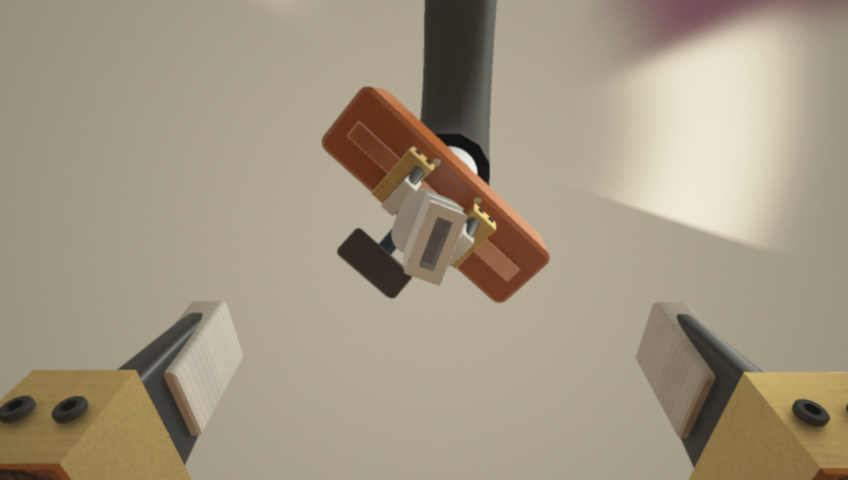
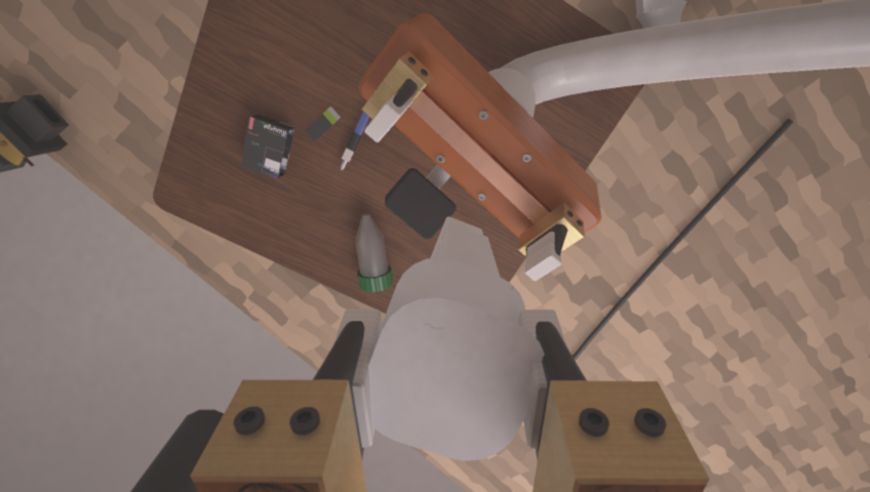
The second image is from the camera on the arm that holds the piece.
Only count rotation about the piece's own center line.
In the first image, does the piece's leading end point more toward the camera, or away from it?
toward
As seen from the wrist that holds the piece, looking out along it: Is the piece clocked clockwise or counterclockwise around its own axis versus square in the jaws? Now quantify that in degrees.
clockwise, 21°
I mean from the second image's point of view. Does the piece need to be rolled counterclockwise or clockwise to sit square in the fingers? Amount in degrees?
counterclockwise, 21°
